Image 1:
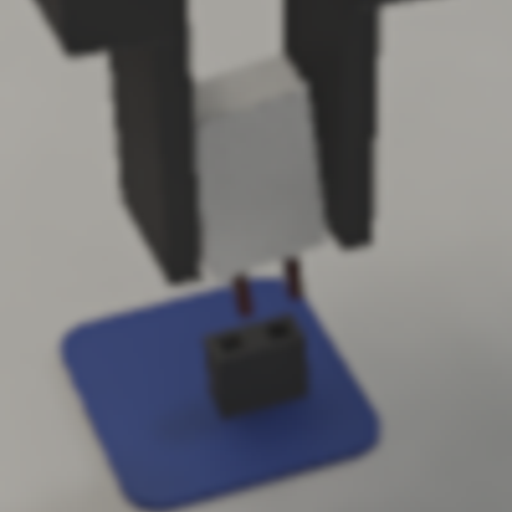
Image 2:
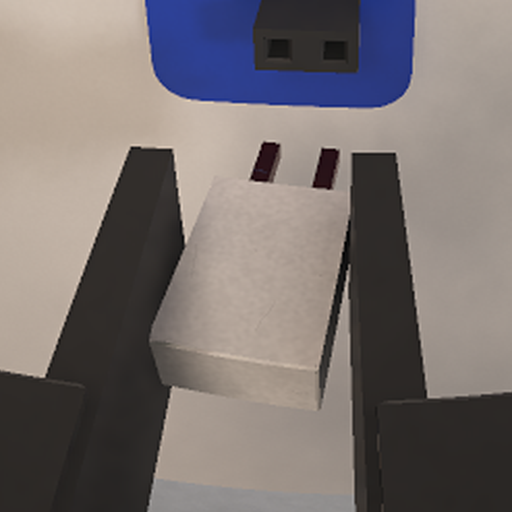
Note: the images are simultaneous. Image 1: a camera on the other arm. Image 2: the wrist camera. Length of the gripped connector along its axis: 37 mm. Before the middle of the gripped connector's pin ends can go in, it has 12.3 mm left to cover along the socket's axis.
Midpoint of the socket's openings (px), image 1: (254,336)
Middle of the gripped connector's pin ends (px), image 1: (270,303)
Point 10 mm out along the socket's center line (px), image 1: (250,283)
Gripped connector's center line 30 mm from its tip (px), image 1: (241,134)
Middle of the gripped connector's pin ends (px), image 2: (301,152)
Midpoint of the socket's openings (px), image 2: (305,51)
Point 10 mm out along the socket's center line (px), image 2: (299,89)
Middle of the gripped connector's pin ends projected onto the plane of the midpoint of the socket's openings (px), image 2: (308,101)
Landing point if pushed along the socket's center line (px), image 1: (275,369)
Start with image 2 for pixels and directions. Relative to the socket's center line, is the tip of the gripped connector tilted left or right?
Right
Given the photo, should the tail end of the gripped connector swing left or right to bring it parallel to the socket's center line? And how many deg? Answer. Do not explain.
Right, 5.1°
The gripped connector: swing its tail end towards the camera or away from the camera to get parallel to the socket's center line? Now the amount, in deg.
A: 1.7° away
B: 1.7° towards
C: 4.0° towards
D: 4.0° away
C
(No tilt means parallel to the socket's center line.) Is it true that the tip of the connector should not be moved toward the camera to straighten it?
Yes
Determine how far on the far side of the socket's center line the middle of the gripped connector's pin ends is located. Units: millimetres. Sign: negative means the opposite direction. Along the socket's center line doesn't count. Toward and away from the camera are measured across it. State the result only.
9
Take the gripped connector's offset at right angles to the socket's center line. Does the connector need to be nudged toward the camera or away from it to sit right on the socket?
Toward it
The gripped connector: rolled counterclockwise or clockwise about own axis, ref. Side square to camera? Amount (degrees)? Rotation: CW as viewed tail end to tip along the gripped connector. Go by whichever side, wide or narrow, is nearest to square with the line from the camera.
Counterclockwise, 12.8°
